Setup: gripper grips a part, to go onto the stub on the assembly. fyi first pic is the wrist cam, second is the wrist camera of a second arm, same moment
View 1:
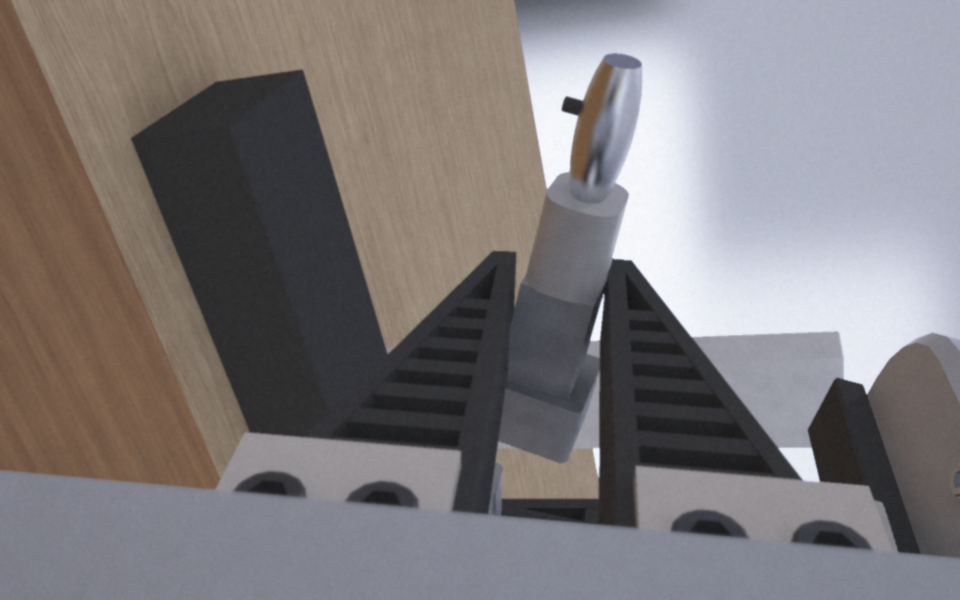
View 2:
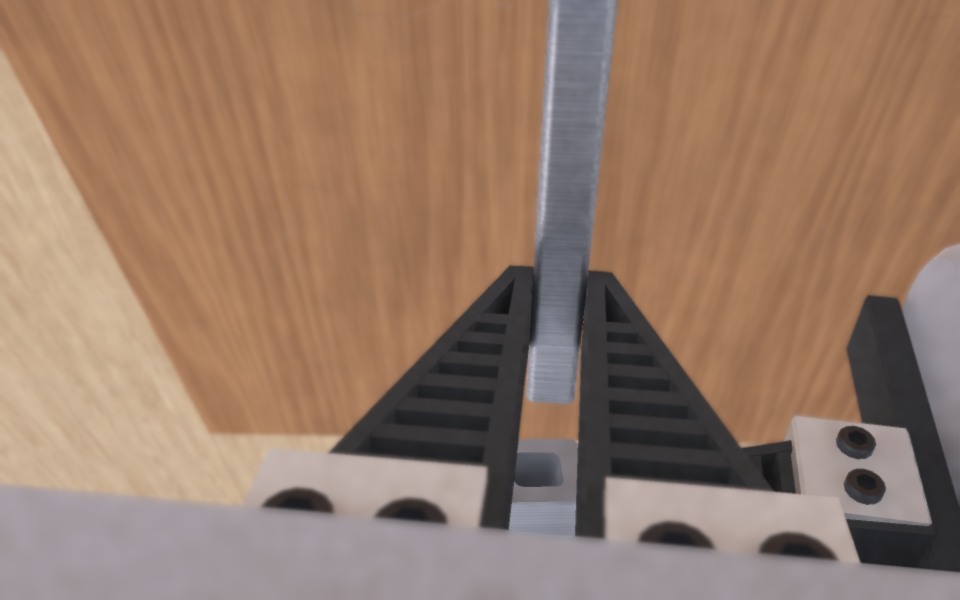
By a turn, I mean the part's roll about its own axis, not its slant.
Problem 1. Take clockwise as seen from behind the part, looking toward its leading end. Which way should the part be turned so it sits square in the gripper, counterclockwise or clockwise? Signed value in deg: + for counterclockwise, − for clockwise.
12
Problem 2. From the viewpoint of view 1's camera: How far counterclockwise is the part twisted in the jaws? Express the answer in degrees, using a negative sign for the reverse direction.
-12
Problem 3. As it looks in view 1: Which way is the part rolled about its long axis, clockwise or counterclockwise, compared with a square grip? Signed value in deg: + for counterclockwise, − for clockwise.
-12
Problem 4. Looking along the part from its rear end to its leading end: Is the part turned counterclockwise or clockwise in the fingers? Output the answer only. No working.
clockwise
